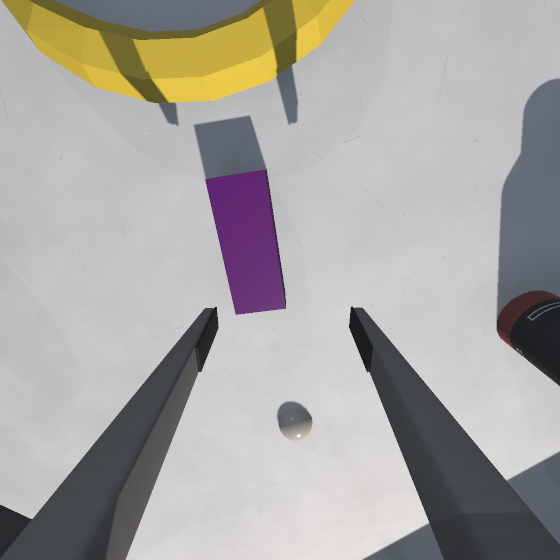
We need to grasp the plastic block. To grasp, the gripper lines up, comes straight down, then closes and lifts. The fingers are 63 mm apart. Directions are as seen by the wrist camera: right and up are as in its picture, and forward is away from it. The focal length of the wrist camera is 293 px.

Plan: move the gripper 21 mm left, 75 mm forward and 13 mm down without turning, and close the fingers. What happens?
The fingers miss it, and close on air.

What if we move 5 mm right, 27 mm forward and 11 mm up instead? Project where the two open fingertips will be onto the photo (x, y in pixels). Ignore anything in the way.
(236, 292) and (347, 292)

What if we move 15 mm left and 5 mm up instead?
(185, 306) and (317, 306)

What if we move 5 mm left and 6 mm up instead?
(206, 304) and (338, 304)

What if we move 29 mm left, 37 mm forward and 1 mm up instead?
(183, 307) and (287, 307)

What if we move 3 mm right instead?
(224, 317) and (355, 317)

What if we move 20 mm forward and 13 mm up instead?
(225, 288) and (340, 287)
